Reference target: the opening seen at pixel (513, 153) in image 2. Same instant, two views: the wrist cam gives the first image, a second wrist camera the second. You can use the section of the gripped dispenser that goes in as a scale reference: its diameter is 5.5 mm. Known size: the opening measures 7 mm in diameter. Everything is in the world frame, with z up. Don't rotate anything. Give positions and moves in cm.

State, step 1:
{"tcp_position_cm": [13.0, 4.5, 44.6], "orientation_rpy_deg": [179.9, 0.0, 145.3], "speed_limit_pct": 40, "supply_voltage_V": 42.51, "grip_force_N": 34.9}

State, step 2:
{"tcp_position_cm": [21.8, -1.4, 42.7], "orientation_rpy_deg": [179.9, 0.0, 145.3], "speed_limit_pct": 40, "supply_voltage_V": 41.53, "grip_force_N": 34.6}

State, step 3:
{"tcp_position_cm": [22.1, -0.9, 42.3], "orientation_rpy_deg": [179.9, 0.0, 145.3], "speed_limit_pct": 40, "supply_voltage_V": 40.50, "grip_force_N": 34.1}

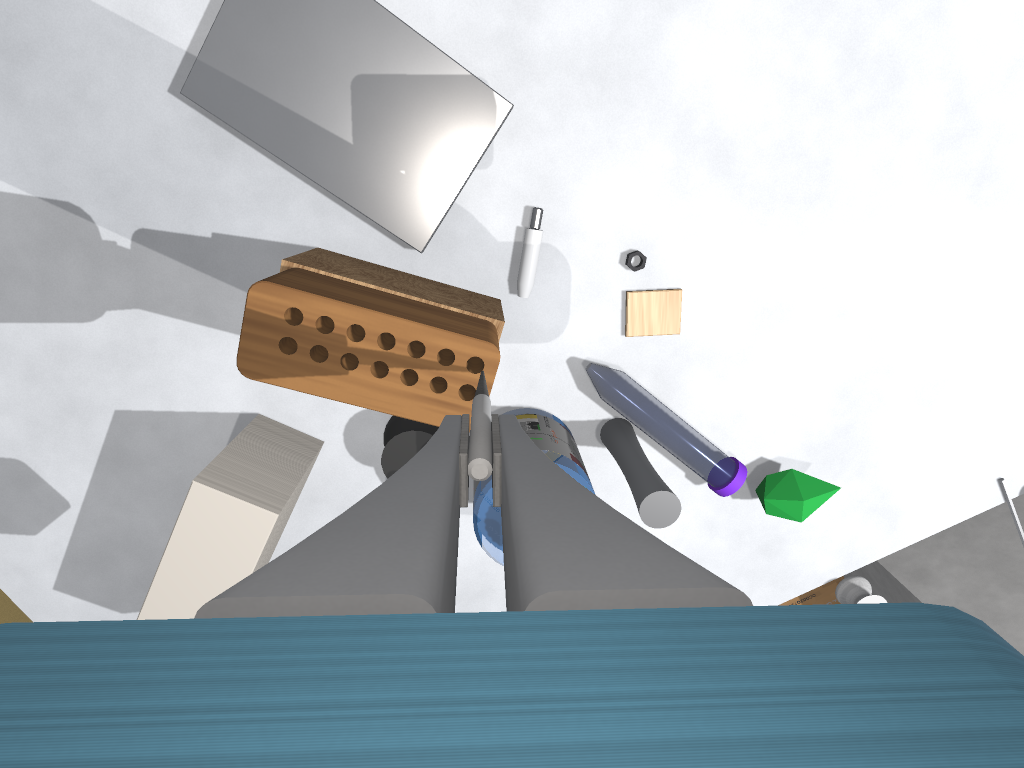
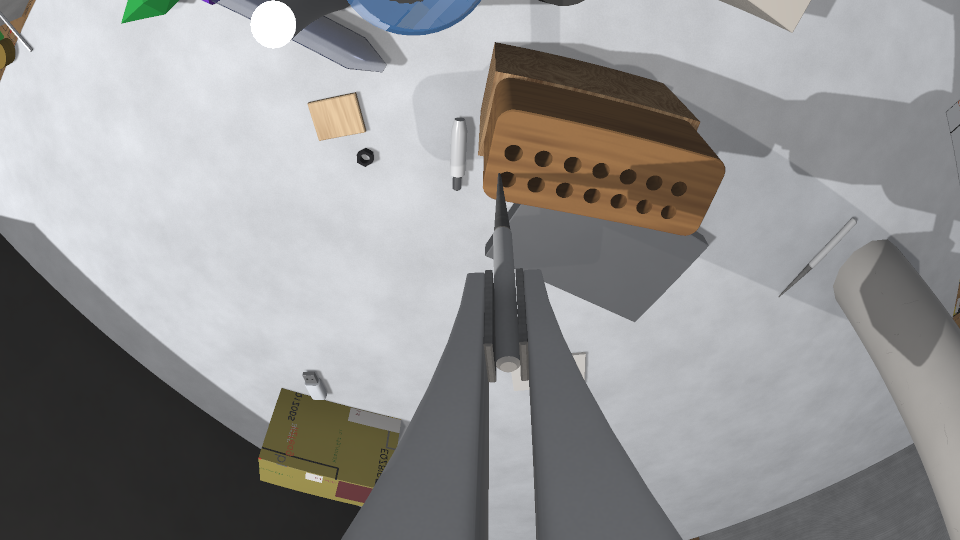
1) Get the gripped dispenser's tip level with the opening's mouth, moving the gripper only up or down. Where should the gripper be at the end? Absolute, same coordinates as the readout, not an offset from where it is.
[22.1, -0.9, 42.3]
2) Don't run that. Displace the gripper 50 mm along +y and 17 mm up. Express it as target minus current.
[0.0, 5.0, 1.7]
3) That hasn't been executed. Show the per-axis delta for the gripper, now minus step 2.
[0.3, 0.5, -0.4]
